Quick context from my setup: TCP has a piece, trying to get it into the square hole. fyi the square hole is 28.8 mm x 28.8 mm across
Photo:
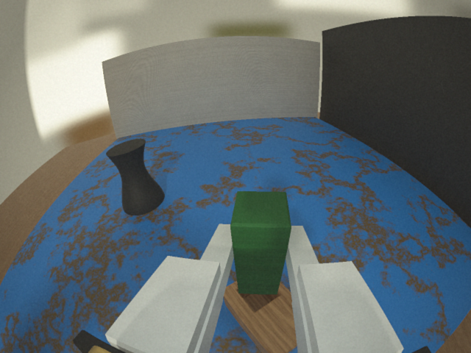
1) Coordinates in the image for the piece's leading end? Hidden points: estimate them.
[258, 279]
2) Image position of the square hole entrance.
[258, 292]
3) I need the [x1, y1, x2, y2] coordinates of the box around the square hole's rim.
[236, 274, 280, 312]
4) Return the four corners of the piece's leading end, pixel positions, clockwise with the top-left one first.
[243, 265], [275, 266], [275, 293], [240, 292]
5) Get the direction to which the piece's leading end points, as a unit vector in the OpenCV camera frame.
[0.04, 0.84, 0.53]
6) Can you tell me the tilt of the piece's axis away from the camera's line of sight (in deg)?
29.2°
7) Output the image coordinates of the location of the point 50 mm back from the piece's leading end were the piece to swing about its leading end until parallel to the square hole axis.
[260, 236]
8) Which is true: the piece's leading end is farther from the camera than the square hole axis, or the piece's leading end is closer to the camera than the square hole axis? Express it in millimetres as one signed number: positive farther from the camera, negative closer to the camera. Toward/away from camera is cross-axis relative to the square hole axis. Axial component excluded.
-5.0
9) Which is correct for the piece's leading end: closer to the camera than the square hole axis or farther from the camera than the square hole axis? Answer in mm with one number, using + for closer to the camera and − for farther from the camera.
+5.0
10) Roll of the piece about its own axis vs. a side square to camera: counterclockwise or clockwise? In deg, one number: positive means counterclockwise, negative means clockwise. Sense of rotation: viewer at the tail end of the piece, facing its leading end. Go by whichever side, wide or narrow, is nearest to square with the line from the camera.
0.0
